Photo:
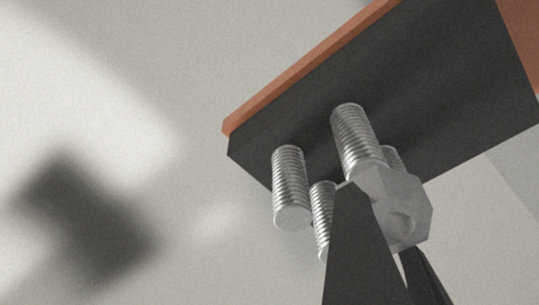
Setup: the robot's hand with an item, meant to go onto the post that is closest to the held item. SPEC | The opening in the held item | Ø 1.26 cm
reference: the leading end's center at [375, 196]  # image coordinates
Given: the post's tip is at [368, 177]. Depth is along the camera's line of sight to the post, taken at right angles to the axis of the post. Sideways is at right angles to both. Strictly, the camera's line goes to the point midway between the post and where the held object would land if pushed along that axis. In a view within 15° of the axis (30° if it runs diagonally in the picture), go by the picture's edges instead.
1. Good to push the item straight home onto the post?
Yes. It's lined up and straight, so push it straight on.
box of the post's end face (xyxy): [347, 160, 390, 192]
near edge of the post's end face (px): [363, 161]
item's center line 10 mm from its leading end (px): [386, 229]
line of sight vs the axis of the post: 44°
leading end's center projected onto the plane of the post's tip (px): [368, 177]
